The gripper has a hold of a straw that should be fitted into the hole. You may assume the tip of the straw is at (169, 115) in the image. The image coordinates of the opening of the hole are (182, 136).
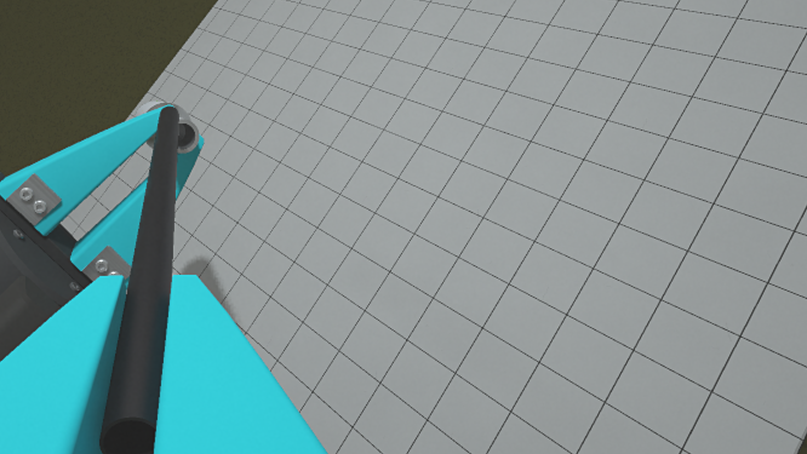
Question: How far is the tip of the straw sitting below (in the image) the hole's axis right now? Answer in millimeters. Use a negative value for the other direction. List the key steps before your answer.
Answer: Tip at (169, 115), hole at (182, 136)
Gap along the axis ≈ 9.3 mm
Pushed straight in, it lands at (166, 114)
Its miss has a component of 21.6 px toward the top of the picture
Scale that way ≈ 2.31 px/mm
Offset = 21.6 / 2.31 = 9.4 mm
=> -9.4
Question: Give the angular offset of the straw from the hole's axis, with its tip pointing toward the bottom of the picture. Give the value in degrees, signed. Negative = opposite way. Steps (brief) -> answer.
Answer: Tip at (169, 115)
50 mm back along its center line: (164, 156)
If it were straight, that would be at (187, 121)
The difference has a component of 35.6 px toward the bottom of the picture
At about 3.11 px/mm, that's 35.6 / 3.11 = 11.4 mm
Its rear end leans asin(11.4 / 50) = 13° that way, so its tip points toward the top of the picture
=> -13
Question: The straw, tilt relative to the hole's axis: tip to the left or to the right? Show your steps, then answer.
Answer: Tip at (169, 115)
50 mm back along its center line: (164, 156)
If it were straight, that would be at (187, 121)
The difference has a component of 22.1 px to the left
At about 3.11 px/mm, that's 22.1 / 3.11 = 7.1 mm
Its rear end leans asin(7.1 / 50) = 8° that way, so its tip points to the right
=> right
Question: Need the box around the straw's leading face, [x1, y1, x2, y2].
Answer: [159, 106, 179, 125]
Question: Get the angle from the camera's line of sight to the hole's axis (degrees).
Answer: 9 degrees
